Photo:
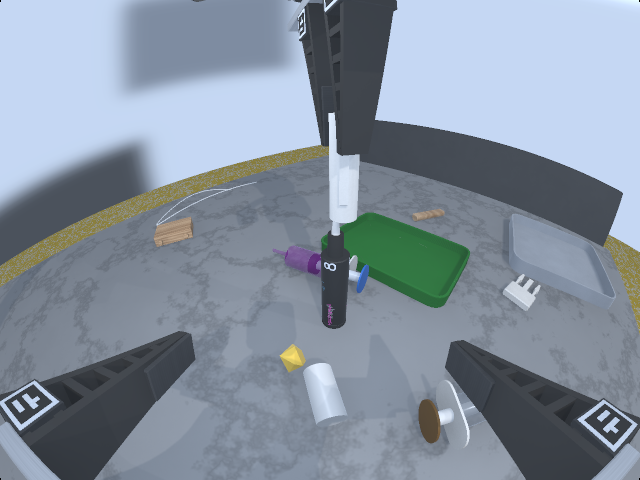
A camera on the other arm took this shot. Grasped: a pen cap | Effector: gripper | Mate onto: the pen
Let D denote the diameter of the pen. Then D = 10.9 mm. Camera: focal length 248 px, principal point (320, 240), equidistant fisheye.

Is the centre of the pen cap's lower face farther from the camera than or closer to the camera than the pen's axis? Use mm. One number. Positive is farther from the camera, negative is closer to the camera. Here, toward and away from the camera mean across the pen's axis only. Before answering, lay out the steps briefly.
Bottom at (343, 217), pen at (336, 218)
Gap along the axis ≈ 4.2 mm
Pushed straight on, it lands at (342, 224)
Its miss has a component of 5.4 px closer to the camera
Scale that way ≈ 0.79 px/mm
Offset = 5.4 / 0.79 = 6.8 mm
=> -6.8
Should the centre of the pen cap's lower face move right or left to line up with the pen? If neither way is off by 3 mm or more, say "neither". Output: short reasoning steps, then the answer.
Bottom at (343, 217), pen at (336, 218)
Gap along the axis ≈ 4.2 mm
Pushed straight on, it lands at (342, 224)
Its miss has a component of 7.0 px right
Scale that way ≈ 1.74 px/mm
Offset = 7.0 / 1.74 = 4.0 mm
=> left
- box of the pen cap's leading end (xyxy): [329, 211, 356, 223]
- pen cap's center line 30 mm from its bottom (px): (344, 164)
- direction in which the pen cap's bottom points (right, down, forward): [0.02, 0.85, 0.52]
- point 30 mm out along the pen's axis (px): (336, 168)
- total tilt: 0°
